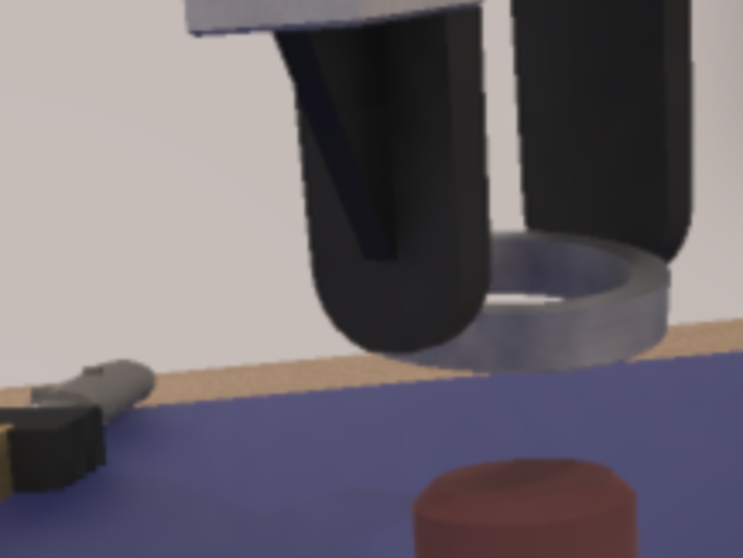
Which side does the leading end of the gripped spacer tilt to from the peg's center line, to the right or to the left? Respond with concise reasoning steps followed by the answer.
Leading end at (501, 327)
10 mm back along its center line: (506, 220)
If it were straight, that would be at (495, 218)
The difference has a component of 10.2 px to the right
At about 11.4 px/mm, that's 10.2 / 11.4 = 0.9 mm
Its back end leans asin(0.9 / 10) = 5° that way, so its leading end points to the left
So: Left
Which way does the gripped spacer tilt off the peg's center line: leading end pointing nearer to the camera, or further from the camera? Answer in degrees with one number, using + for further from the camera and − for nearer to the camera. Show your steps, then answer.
If it were straight, the gripped spacer would be seen about 81° from end-on
It's seen about 74° from end-on
Its back end leans 81 - 74 = 7° nearer to the camera, so its leading end points further from the camera
So: +7
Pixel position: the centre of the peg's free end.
(521, 477)
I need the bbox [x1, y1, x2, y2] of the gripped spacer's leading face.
[341, 286, 666, 374]
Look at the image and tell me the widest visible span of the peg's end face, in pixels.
180 px
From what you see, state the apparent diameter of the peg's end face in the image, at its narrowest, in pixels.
39 px
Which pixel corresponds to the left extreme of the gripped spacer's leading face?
(341, 326)
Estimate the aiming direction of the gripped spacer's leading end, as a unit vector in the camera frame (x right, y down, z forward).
[0.04, 0.93, 0.36]
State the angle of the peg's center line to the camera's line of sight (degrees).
77 deg
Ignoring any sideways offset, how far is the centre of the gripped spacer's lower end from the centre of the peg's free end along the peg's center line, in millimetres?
14.5 mm
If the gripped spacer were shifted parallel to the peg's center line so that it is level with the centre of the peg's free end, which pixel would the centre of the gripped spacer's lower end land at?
(510, 482)
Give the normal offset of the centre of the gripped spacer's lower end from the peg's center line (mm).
2.0 mm
